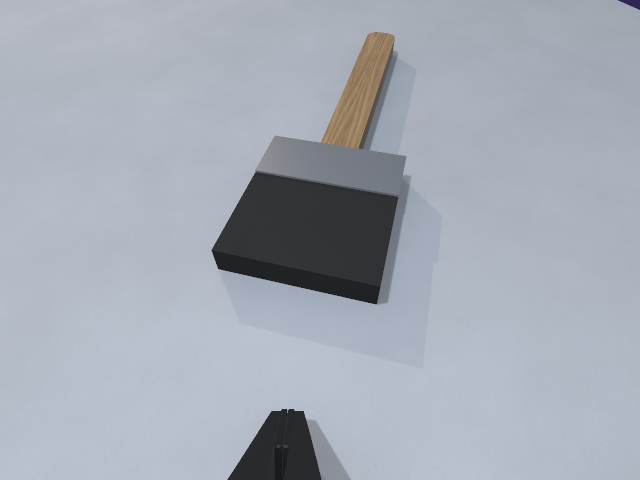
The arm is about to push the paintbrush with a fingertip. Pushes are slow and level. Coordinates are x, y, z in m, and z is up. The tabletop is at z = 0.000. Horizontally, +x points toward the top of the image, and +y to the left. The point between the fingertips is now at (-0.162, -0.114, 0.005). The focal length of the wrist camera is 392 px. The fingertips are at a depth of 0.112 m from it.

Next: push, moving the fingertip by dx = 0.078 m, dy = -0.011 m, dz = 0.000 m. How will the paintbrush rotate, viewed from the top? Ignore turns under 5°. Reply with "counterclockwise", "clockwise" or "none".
none
